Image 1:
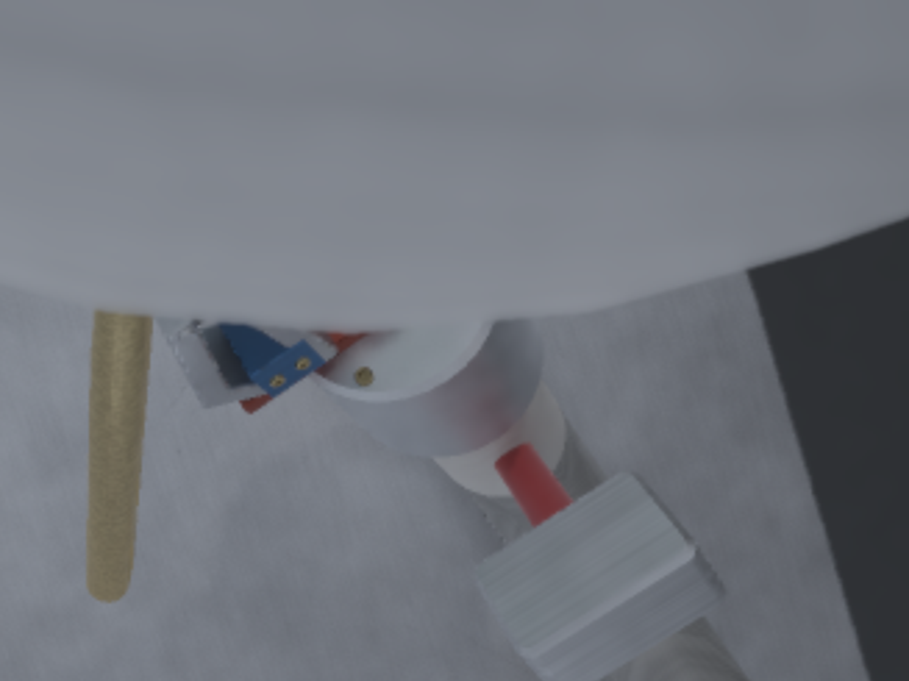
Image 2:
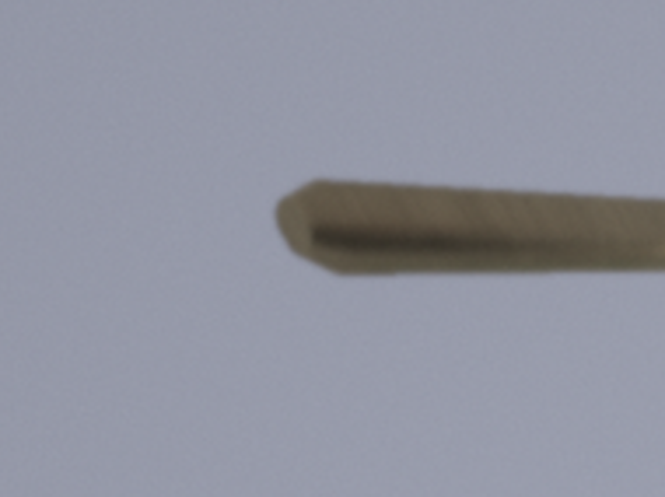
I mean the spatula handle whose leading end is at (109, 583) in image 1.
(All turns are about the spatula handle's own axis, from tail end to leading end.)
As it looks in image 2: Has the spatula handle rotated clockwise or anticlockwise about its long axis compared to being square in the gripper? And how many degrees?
anticlockwise, 15°
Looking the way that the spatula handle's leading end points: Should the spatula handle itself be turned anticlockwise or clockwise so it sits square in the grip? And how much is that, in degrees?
anticlockwise, 15°
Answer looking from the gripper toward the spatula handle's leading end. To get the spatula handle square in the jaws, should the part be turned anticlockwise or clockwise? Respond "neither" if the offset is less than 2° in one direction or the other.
anticlockwise
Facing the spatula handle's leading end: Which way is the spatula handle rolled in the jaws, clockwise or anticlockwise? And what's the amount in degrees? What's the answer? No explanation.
anticlockwise, 15°
